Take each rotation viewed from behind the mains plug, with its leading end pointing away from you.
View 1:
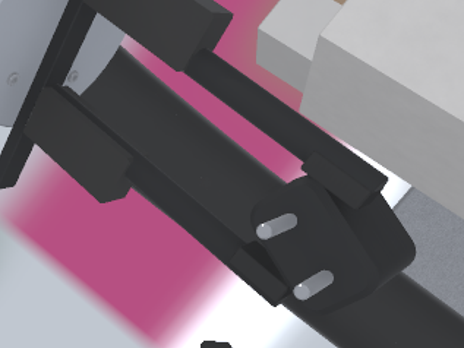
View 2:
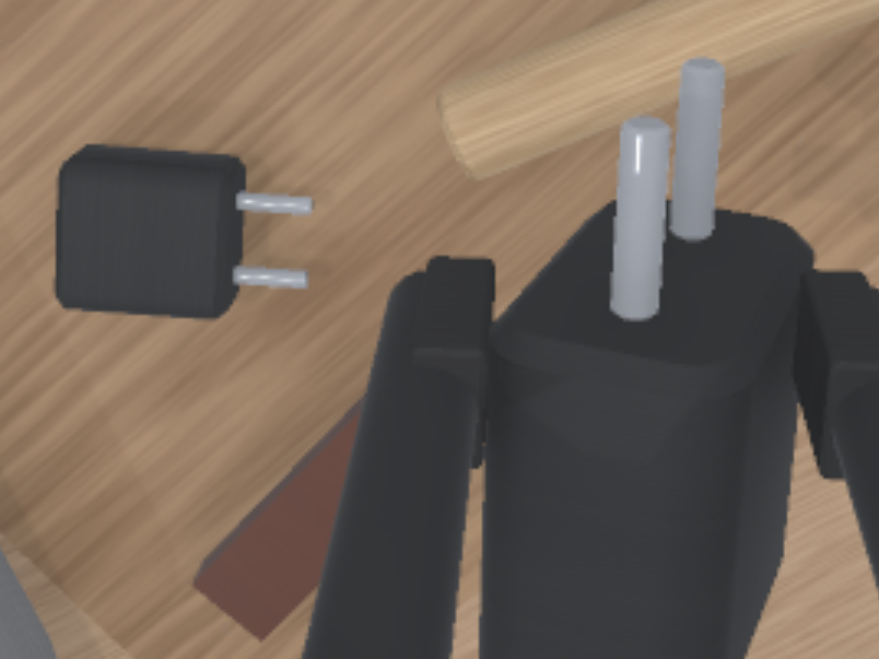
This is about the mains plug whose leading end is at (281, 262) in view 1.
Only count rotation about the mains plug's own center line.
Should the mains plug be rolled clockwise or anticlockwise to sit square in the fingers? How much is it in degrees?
20° clockwise

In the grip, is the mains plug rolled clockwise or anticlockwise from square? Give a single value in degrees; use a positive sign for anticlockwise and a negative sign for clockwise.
20
